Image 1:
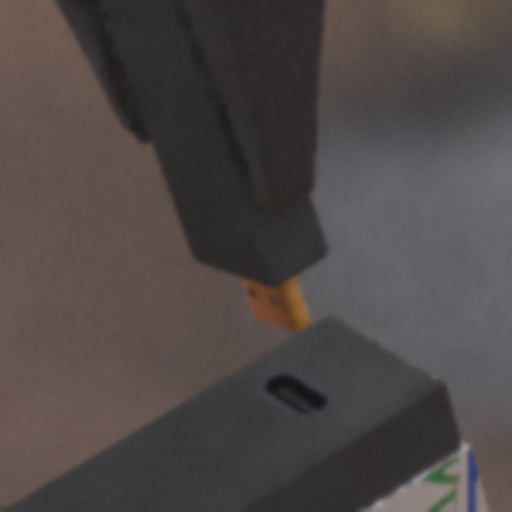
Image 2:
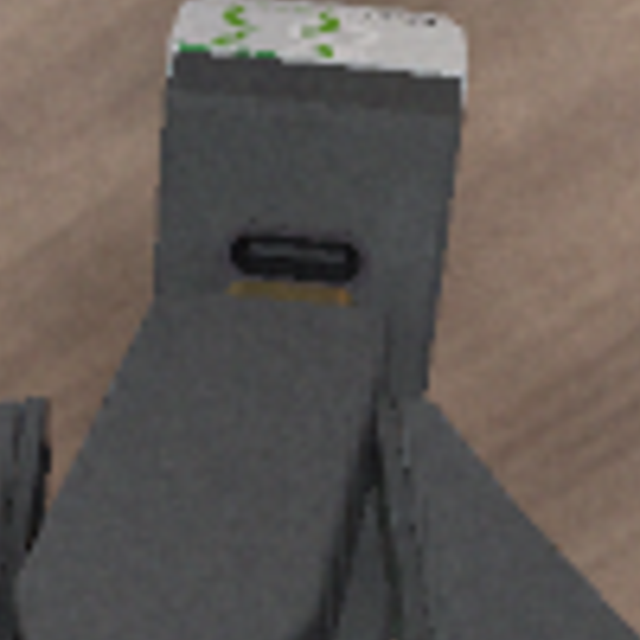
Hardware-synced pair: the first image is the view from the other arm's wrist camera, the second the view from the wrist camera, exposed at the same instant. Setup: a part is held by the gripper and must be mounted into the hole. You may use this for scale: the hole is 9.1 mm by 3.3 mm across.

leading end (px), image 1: (283, 320)
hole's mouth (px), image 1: (295, 394)
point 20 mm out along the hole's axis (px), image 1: (244, 224)
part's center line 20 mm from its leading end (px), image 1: (220, 141)
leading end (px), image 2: (290, 299)
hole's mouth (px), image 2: (295, 258)
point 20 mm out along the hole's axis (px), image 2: (278, 403)
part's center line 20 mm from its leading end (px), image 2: (234, 457)
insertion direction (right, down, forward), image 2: [0.09, -0.54, 0.84]
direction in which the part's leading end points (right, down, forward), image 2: [0.19, -0.52, 0.83]
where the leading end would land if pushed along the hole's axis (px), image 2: (297, 244)
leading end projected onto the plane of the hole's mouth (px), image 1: (304, 389)
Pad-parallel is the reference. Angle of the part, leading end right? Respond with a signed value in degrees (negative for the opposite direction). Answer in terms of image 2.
11
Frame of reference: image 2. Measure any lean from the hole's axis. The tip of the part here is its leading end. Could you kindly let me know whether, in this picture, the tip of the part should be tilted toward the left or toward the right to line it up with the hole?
The tip should be tilted toward the left.
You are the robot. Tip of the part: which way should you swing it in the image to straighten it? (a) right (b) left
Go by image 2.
b
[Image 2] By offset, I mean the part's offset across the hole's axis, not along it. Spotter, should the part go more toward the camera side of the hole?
No
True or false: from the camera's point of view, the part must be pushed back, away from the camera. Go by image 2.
True
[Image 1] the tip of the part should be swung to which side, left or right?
left
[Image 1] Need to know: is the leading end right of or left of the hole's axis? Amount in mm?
1 mm right
